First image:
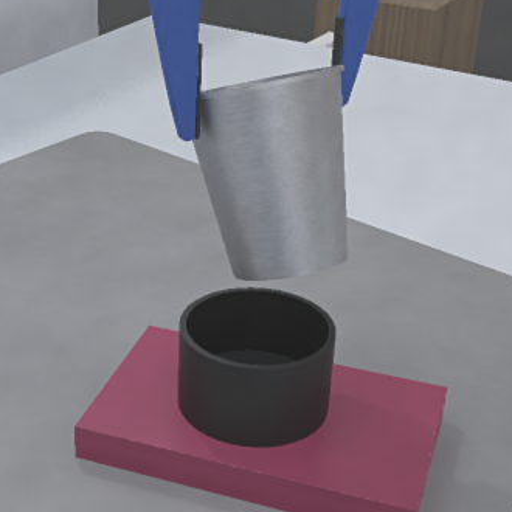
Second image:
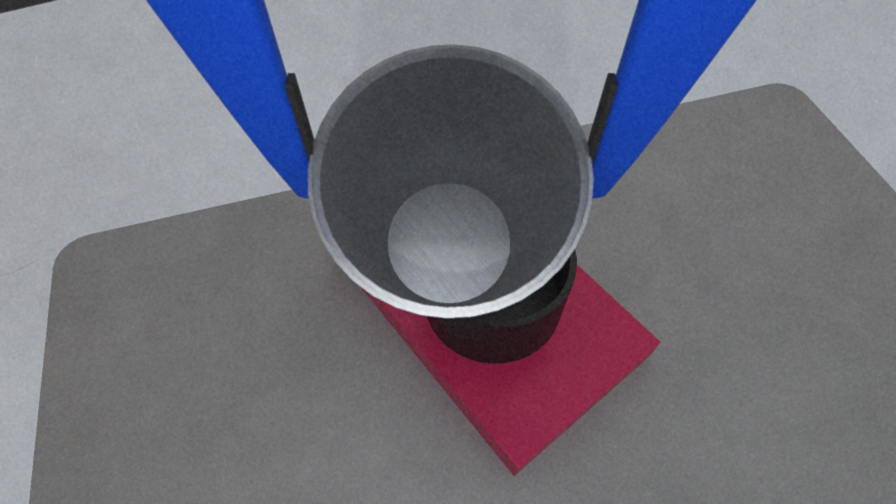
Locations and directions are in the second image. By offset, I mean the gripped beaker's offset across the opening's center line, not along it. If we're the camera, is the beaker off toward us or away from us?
toward us
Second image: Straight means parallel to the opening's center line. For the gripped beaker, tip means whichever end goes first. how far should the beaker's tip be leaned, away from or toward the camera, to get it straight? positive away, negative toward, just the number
-21.3°
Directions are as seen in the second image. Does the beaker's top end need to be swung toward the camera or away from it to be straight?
The top end needs to be swung away from the camera.
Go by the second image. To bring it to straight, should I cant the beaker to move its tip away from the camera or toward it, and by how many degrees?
Tip toward the camera, 21.3°
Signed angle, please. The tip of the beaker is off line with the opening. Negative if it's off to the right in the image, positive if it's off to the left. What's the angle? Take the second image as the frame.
2.2°
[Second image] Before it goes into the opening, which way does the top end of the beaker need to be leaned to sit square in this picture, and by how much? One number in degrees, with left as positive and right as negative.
2.2°
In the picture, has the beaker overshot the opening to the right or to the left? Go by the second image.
It has overshot to the left.
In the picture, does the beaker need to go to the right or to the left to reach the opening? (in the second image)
It needs to go to the right.
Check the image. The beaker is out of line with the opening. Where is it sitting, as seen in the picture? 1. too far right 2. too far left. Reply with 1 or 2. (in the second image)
2
